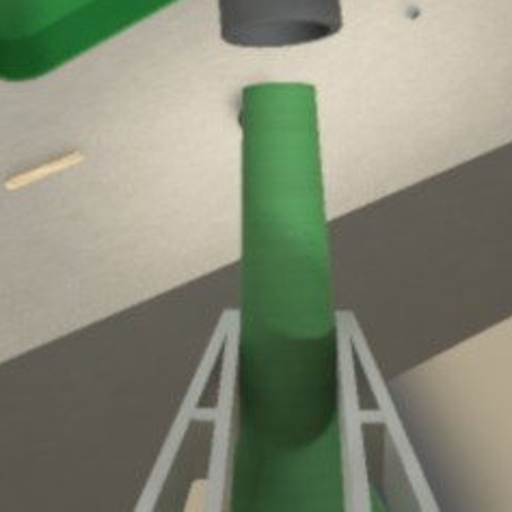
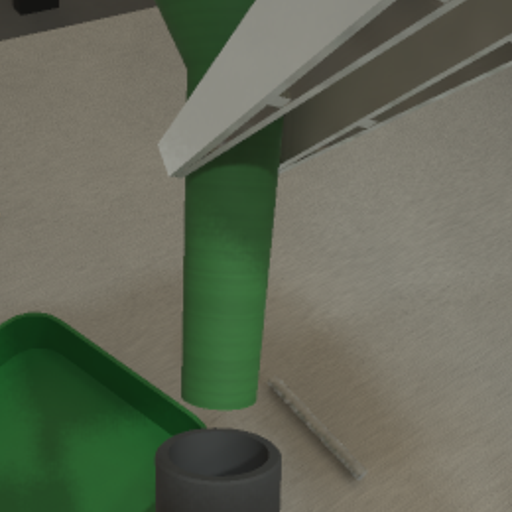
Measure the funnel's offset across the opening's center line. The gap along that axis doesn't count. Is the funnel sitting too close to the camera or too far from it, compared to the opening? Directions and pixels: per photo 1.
Too far

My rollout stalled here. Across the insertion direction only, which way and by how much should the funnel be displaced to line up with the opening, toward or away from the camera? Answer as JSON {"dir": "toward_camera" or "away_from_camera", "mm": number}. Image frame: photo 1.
{"dir": "toward_camera", "mm": 1.3}

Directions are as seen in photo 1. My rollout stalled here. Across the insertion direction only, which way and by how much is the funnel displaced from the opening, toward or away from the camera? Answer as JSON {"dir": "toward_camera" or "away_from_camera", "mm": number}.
{"dir": "away_from_camera", "mm": 1.3}

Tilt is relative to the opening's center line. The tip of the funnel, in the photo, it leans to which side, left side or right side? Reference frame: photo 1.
right

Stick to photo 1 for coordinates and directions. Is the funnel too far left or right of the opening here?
left
